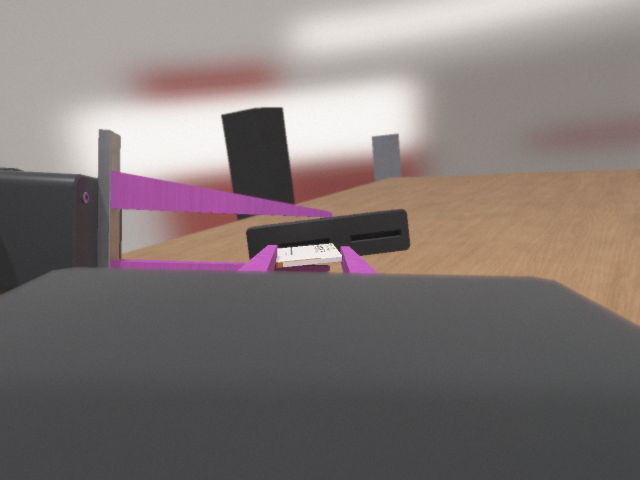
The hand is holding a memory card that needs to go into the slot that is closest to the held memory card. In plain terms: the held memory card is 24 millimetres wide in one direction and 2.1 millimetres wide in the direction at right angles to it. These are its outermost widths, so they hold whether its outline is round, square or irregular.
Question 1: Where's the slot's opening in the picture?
[304, 244]

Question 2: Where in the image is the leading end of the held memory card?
[305, 248]

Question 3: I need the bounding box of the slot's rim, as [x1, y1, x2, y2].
[279, 239, 329, 250]

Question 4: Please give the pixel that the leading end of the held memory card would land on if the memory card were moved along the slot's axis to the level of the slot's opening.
[304, 244]

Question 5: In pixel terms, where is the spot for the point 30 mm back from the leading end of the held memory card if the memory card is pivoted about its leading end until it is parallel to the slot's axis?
[306, 255]

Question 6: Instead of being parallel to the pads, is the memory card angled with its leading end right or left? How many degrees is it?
Left, 3 degrees

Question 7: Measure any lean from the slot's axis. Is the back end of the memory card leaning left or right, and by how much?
Right, 2°

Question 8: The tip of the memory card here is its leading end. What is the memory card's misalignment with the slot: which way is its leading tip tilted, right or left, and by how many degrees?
Left, 2 degrees

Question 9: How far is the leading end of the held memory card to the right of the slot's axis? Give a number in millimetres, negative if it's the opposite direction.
0

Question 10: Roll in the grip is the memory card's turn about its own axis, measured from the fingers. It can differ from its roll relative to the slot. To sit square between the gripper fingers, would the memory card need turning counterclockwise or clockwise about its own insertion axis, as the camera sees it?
Clockwise

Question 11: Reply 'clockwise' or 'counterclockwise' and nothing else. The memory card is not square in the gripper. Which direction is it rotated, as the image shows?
counterclockwise

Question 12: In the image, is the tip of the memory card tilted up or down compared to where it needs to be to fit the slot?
up

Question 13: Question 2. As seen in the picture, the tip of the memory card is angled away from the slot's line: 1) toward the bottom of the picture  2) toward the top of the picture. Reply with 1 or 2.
2

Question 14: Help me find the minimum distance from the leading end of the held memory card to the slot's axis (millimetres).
0 mm
